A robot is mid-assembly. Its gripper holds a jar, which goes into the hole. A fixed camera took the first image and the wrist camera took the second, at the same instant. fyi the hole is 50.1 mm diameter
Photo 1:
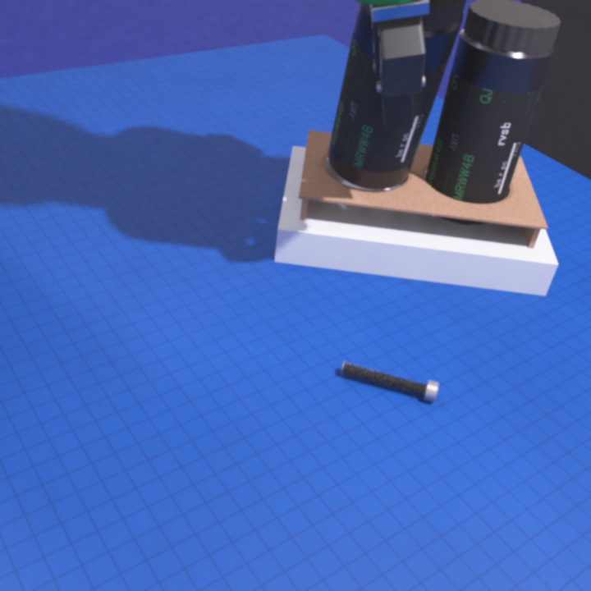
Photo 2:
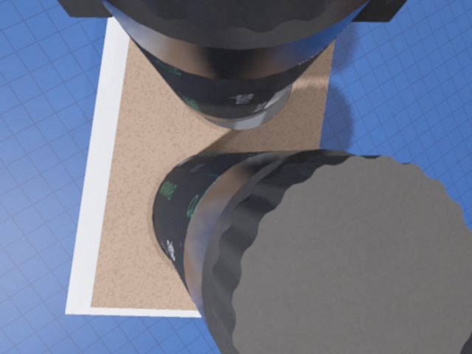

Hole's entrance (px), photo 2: (238, 65)
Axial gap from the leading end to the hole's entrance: 7 mm
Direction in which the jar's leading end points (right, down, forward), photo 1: [-0.12, 0.58, 0.81]
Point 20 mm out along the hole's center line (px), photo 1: (372, 135)
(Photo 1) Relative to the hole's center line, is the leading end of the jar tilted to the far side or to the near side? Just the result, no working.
Far side
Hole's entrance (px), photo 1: (366, 167)
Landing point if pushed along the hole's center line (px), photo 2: (224, 62)
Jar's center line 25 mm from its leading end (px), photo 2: (230, 37)
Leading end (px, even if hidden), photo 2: (229, 58)
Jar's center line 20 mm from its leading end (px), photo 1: (376, 134)
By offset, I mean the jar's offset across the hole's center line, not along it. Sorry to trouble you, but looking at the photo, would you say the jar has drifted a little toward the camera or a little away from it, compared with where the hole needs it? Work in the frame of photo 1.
toward
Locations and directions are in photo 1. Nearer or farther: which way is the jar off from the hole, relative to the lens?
Nearer
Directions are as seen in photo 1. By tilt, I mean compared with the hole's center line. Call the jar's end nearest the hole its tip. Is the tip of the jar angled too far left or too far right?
Too far left
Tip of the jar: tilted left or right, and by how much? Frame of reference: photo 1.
Left by 4.0°
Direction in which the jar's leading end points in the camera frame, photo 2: [-0.03, -0.05, 1.00]
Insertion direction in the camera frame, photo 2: [-0.30, -0.05, 0.95]
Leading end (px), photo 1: (368, 161)
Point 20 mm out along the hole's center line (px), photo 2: (256, 52)
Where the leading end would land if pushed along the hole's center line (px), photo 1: (366, 172)
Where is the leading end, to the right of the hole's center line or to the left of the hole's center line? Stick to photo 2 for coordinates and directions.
Left
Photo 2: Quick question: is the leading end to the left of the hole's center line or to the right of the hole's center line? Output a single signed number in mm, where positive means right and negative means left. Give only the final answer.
-6
